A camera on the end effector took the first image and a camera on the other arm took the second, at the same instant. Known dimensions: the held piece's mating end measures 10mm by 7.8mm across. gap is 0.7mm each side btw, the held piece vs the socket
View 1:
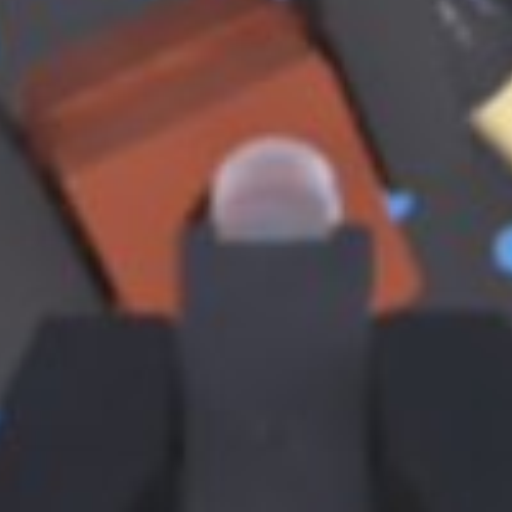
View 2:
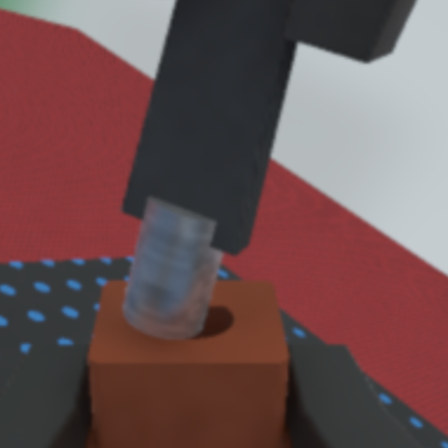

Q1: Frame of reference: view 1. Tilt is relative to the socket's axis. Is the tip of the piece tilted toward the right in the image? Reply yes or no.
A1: yes

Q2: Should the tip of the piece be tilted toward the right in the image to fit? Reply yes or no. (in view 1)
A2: no

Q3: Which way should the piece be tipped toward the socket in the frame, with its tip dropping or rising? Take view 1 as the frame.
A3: dropping

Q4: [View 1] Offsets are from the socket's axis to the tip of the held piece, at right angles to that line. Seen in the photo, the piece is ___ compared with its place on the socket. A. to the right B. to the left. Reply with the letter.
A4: A

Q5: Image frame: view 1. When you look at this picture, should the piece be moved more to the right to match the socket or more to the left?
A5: left

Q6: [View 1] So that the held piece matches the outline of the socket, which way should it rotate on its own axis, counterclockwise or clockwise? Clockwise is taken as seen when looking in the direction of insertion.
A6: Counterclockwise

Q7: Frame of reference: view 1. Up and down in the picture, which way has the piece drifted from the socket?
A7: Up

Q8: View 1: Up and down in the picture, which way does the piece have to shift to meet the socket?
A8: Down
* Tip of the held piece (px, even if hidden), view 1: (274, 195)
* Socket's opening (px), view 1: (250, 238)
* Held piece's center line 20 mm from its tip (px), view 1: (275, 302)
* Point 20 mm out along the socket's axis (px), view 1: (308, 327)
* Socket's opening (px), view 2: (188, 317)
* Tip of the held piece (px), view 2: (162, 319)
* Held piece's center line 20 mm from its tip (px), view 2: (202, 160)
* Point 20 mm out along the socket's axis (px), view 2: (188, 157)
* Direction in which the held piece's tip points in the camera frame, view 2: [-0.24, 0.82, 0.53]
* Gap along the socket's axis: 1.2 mm
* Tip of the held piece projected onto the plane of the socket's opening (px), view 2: (162, 328)
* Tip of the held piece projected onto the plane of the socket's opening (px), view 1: (271, 190)

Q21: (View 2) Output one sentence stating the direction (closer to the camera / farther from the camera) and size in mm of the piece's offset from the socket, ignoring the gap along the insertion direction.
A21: The piece is 2.9 mm closer to the camera.

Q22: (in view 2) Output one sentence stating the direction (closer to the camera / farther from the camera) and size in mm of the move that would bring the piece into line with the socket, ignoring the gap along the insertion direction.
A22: Move it 2.9 mm farther from the camera.
